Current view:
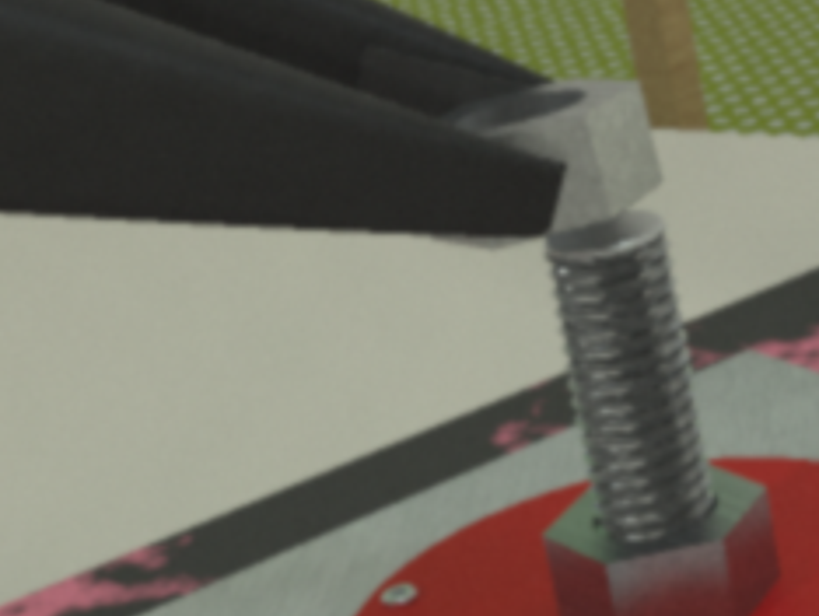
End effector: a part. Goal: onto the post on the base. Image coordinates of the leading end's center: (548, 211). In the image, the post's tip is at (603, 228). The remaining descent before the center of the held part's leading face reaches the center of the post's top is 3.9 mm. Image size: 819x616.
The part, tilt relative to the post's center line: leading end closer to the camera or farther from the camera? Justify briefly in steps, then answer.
If it were straight, the part would be seen about 73° from end-on
It's seen about 77° from end-on
Its top leans 77 - 73 = 4° farther from the camera, so its leading end points closer to the camera
Answer: Closer
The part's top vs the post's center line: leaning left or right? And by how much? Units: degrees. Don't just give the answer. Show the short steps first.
Leading end at (548, 211)
10 mm back along its center line: (533, 151)
If it were straight, that would be at (537, 151)
The difference has a component of 4.3 px left
At about 6.52 px/mm, that's 4.3 / 6.52 = 0.7 mm
Its top leans asin(0.7 / 10) = 4° that way, so its leading end points right
Answer: Left, 4°
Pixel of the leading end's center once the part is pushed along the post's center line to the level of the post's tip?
(553, 234)
